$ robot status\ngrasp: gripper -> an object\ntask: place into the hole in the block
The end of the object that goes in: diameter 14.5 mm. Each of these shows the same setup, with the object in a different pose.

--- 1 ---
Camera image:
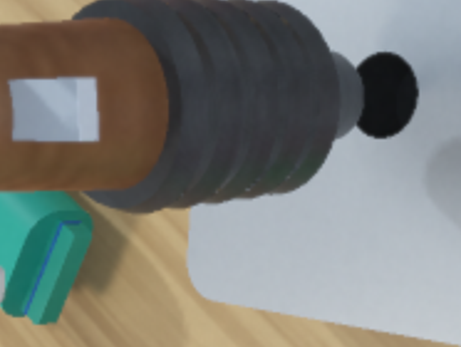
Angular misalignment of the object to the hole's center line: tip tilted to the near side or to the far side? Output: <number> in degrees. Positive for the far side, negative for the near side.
-2

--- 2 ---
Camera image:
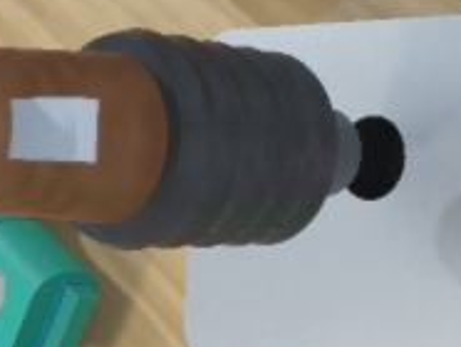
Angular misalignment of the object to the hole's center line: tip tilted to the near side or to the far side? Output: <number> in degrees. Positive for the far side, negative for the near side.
0

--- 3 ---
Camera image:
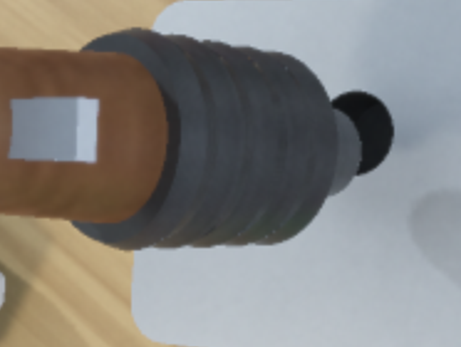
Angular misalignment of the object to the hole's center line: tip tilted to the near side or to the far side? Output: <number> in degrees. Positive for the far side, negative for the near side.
-14

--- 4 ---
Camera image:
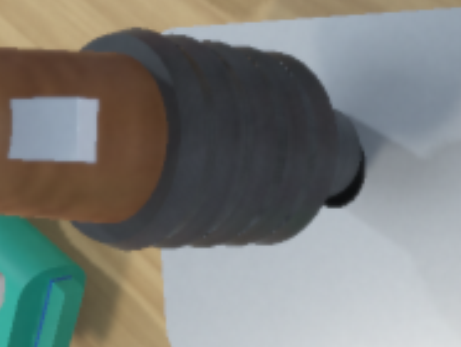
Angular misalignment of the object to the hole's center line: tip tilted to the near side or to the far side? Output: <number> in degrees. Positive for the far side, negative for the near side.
1

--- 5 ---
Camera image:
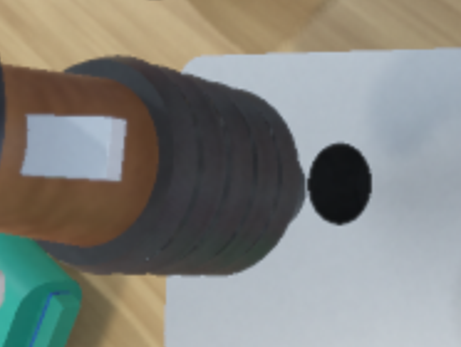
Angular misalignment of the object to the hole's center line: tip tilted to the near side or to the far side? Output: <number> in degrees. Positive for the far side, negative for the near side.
10
